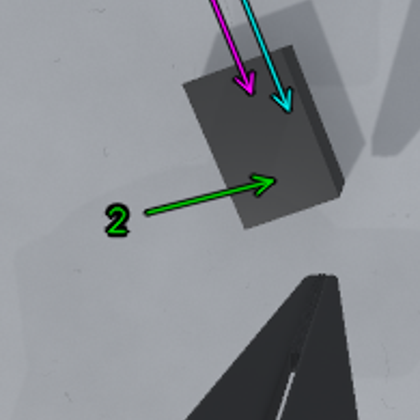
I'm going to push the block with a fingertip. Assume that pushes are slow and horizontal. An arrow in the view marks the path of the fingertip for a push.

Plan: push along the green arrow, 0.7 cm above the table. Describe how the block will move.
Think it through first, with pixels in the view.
The push goes from [147, 212] to [271, 181].
In the view, it goes mostly right.
The center of mass is at [268, 135].
The push's line passes below the center of mass.
Pushing right, below the center of mass, turns it counterclockwise.
Answer: It slides, and turns counterclockwise by about 25° (seen from above).
